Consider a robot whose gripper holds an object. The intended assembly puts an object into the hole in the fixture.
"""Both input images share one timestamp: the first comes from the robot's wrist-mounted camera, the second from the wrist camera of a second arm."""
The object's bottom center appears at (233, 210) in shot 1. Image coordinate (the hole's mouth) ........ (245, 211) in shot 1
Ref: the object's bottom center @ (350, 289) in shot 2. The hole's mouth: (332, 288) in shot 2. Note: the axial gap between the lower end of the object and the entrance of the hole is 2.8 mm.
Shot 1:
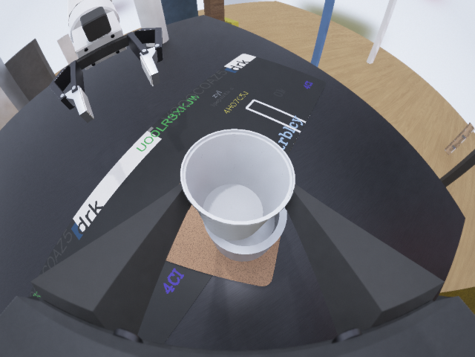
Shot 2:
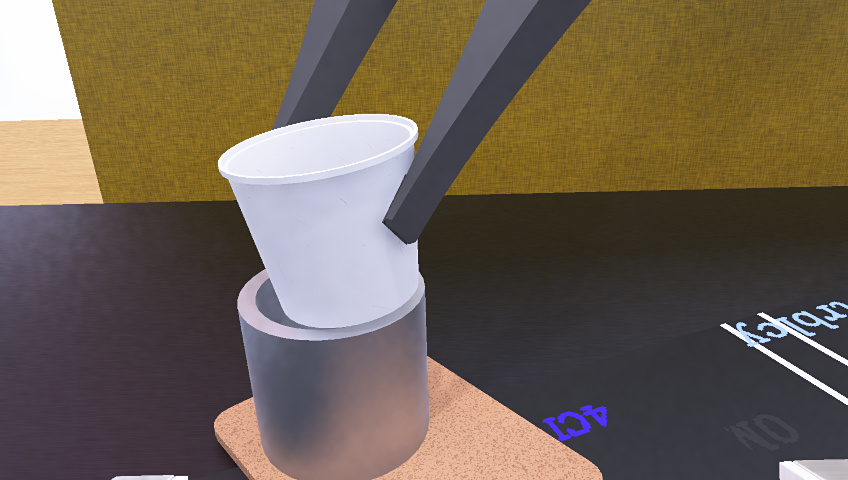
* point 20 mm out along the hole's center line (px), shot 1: (246, 202)
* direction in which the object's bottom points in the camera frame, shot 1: [-0.08, 0.55, 0.83]
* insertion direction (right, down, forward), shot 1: [0.00, 0.48, 0.88]
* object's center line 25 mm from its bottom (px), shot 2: (336, 225)
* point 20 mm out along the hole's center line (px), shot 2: (327, 239)
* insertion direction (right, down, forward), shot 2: [0.03, 0.91, 0.41]
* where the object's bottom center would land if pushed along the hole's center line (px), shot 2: (351, 296)
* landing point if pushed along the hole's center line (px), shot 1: (233, 211)
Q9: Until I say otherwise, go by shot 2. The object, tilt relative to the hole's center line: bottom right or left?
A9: right
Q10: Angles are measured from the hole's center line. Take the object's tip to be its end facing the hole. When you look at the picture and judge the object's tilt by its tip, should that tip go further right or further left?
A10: The tip should go further left.
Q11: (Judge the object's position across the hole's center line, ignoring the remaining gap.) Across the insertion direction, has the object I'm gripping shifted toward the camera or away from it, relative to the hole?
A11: It has shifted toward the camera.
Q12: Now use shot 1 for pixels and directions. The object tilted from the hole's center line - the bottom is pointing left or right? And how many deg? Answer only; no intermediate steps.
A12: left, 4.3°
